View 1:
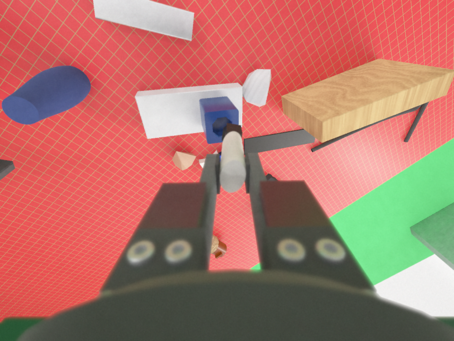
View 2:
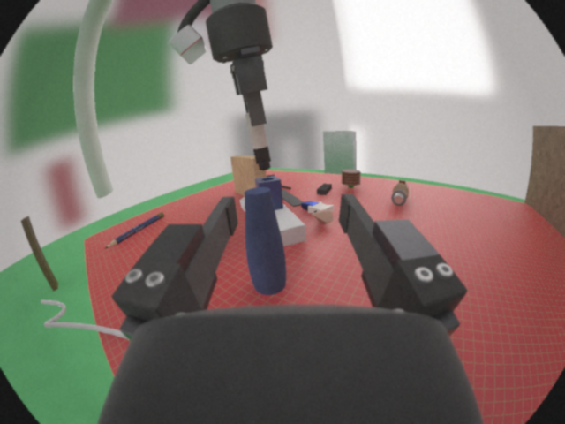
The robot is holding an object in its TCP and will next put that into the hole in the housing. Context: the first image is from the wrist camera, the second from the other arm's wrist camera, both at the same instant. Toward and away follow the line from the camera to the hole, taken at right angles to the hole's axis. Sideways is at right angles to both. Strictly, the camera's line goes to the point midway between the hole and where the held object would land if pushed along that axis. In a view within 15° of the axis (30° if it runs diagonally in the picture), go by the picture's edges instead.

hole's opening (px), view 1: (222, 127)
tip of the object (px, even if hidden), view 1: (231, 132)
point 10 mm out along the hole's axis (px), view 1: (224, 131)
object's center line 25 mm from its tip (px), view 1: (232, 142)
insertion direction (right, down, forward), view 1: [-0.22, -0.57, 0.79]
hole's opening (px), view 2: (267, 179)
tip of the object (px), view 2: (265, 168)
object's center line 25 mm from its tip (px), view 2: (261, 150)
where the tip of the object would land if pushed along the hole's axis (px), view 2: (266, 178)
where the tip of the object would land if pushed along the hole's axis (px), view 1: (228, 125)
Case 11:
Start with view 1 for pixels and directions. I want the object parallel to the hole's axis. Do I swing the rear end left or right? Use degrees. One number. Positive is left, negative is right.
-8
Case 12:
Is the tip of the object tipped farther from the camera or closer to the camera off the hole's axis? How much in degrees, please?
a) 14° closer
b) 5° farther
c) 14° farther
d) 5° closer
c
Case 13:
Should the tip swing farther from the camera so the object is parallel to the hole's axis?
no
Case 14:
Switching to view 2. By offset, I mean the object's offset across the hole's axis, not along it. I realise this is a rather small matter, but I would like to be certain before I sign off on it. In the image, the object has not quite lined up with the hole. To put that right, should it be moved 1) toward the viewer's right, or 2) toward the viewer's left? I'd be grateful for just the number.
1
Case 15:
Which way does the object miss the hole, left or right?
left
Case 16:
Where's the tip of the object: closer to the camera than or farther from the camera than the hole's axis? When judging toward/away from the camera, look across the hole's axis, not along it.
farther
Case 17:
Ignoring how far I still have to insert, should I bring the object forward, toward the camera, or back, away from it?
I should bring it forward.
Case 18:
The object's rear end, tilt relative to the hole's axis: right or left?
left
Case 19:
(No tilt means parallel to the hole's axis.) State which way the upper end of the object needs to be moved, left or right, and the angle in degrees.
Right, 6 degrees
